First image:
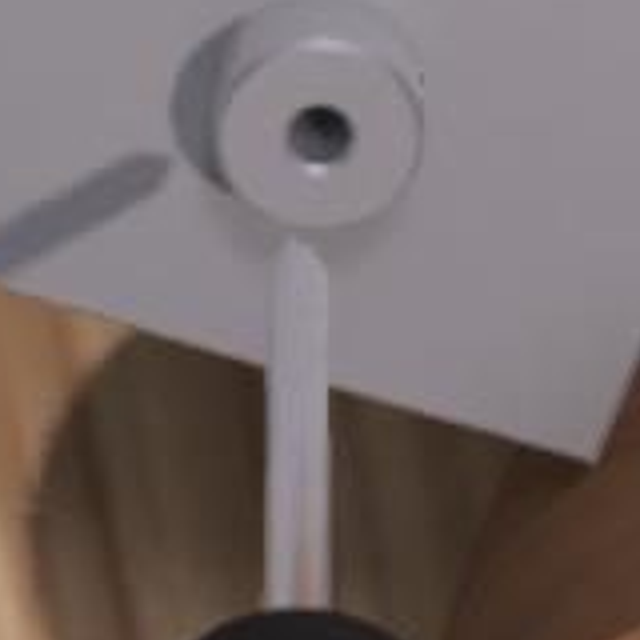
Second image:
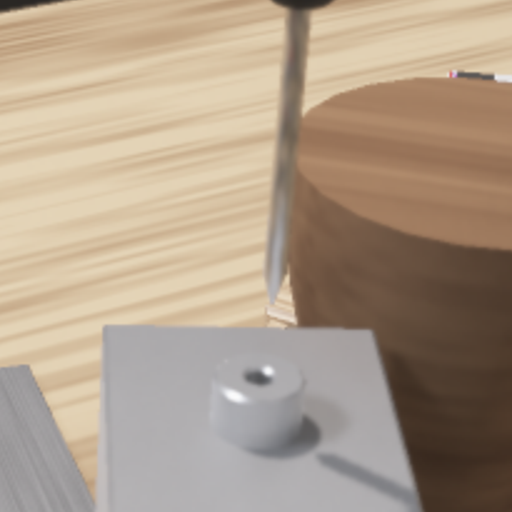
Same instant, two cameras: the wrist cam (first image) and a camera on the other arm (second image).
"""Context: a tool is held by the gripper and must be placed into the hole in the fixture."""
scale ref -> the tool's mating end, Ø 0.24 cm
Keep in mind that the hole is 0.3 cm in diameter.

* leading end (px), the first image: (296, 237)
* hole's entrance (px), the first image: (319, 139)
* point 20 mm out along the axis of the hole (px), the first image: (323, 350)
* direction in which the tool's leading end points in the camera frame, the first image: [-0.01, -0.38, 0.93]
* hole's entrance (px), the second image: (259, 375)
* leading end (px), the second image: (271, 303)
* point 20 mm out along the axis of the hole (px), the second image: (274, 211)
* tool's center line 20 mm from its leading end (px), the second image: (288, 130)
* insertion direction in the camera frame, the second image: [0.00, 0.86, 0.51]
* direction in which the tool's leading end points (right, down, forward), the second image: [0.00, 0.86, 0.51]
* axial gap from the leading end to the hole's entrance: 9.7 mm
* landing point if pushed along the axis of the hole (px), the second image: (264, 380)
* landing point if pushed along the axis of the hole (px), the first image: (296, 142)
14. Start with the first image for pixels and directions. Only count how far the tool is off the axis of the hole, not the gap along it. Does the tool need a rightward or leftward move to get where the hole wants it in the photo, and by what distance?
Rightward, 1.1 mm
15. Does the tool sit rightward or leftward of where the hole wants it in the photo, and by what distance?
Leftward, 1.1 mm
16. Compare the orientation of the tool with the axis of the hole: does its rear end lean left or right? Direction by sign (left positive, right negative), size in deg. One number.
0
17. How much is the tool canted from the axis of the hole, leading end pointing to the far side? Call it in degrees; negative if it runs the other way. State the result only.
0
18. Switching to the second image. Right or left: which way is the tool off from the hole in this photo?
It's off to the right.
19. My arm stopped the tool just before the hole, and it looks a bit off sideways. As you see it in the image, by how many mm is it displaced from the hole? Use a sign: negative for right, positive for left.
-0.6 mm
